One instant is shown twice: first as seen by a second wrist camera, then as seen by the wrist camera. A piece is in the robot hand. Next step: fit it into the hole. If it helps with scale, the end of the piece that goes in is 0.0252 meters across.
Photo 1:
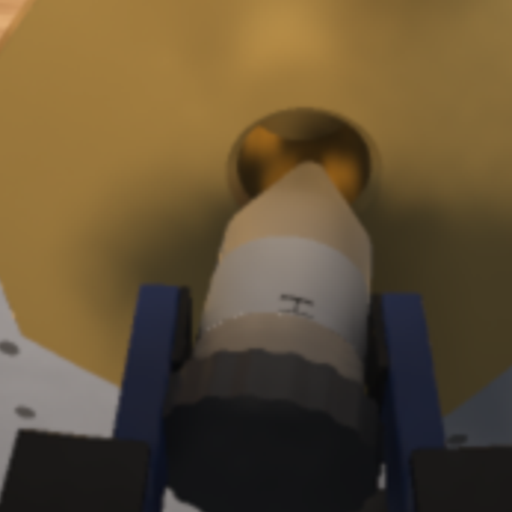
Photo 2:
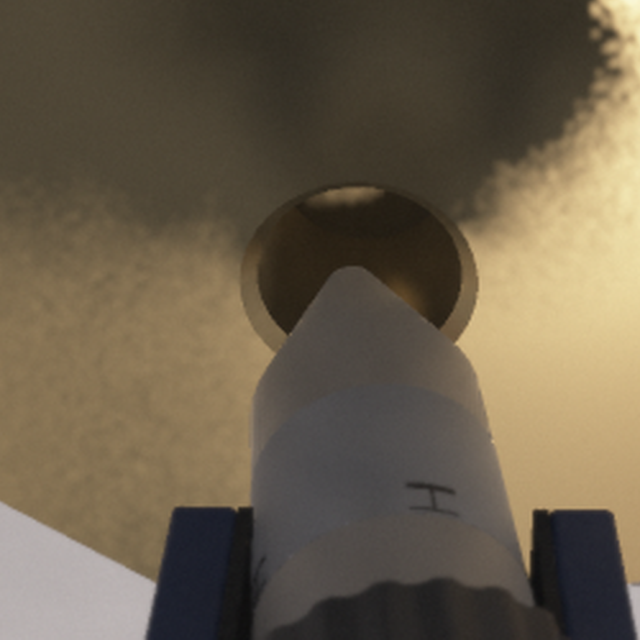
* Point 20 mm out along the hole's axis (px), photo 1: (306, 241)
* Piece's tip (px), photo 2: (350, 287)
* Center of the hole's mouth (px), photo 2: (359, 285)
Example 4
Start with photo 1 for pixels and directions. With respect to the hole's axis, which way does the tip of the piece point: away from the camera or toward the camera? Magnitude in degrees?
Away, 1 degree
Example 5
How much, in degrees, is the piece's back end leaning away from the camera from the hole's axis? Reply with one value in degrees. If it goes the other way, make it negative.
-1
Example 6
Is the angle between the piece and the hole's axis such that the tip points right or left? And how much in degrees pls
Right, 7 degrees
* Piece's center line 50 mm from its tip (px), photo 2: (393, 620)
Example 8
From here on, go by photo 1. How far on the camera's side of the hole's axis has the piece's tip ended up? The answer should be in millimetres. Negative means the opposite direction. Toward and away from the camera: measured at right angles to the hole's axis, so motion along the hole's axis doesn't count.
0
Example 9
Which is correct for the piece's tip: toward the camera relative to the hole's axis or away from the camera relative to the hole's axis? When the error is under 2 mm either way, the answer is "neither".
neither
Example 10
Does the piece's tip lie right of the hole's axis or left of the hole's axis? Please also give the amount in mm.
Right, 1 mm
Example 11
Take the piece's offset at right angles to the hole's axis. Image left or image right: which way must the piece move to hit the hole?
Image left
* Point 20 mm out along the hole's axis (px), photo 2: (353, 392)
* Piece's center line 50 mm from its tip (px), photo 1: (277, 371)
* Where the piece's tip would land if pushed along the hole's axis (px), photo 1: (309, 174)
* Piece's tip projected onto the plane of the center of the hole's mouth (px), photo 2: (351, 285)
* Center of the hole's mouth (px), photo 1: (304, 173)
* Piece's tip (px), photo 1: (309, 175)
